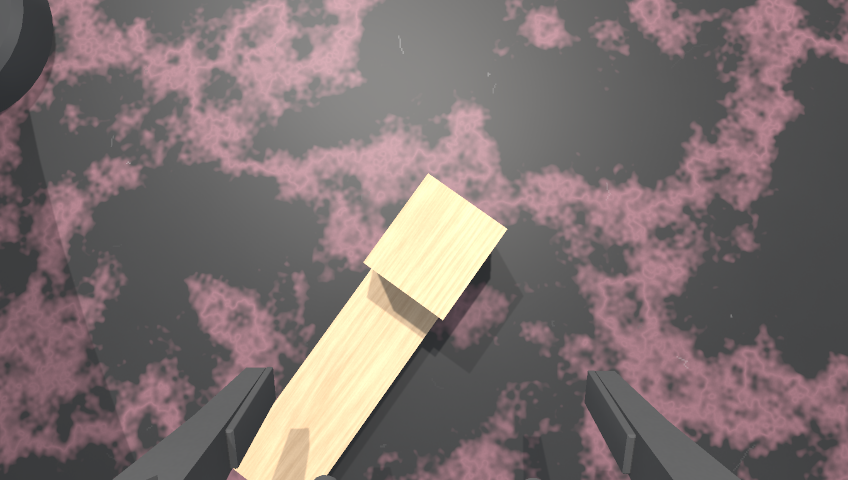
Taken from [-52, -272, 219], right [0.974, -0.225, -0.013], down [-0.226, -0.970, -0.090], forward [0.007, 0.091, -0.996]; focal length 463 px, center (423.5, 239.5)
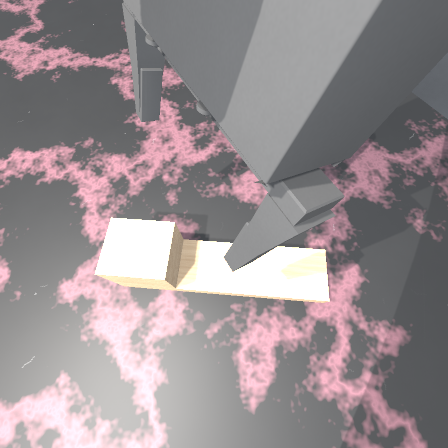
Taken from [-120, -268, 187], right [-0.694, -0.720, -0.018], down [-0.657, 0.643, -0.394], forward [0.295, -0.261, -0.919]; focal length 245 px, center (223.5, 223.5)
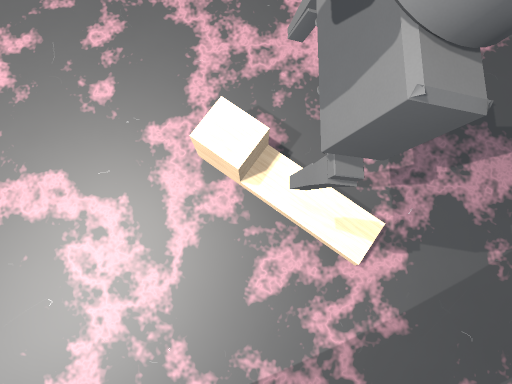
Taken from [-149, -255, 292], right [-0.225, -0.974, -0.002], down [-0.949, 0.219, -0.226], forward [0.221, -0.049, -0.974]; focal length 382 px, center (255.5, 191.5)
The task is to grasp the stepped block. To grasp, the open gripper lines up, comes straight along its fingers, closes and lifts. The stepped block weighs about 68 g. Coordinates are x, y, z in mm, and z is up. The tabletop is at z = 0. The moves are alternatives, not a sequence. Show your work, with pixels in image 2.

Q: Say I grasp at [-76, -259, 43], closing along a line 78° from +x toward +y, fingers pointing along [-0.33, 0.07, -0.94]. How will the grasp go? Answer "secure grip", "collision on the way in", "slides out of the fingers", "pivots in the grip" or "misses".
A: Open fingertips: [96, 324] and [227, 246]
Their height above the table: 43 mm
Way in: clear.
The fingers overlap it by 4 mm from their tips.
They meet a corner or a slope.
That's too steep for friction to hold.
Answer: slides out of the fingers

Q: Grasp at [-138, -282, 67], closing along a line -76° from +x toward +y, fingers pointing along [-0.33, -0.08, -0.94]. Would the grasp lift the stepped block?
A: Open fingertips: [230, 439] and [318, 257]
Their height above the table: 67 mm
Way in: clear.
Between the pads: nothing. They close 57 mm short of it.
Answer: No.
